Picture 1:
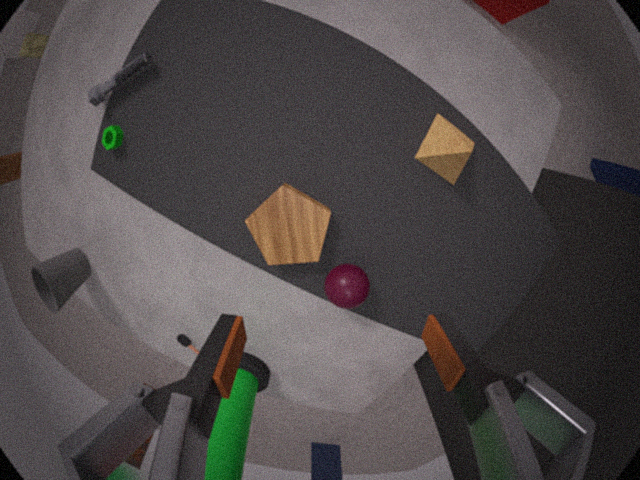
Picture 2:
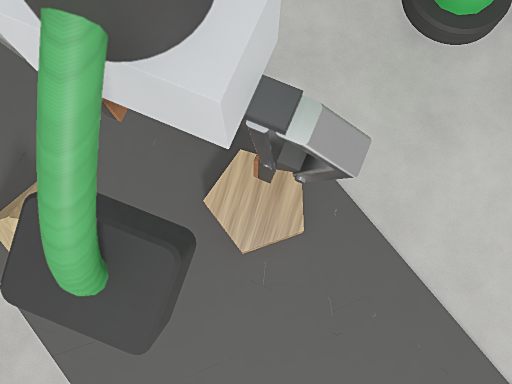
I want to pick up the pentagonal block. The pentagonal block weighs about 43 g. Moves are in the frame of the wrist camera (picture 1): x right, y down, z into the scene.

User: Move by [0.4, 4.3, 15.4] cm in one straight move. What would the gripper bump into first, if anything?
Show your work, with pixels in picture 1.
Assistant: Path of the gripper's tip: [338, 330] to [330, 314]
Height above the table: 15.7 cm to 2.9 cm
Nothing is in the way.
Answer: Nothing
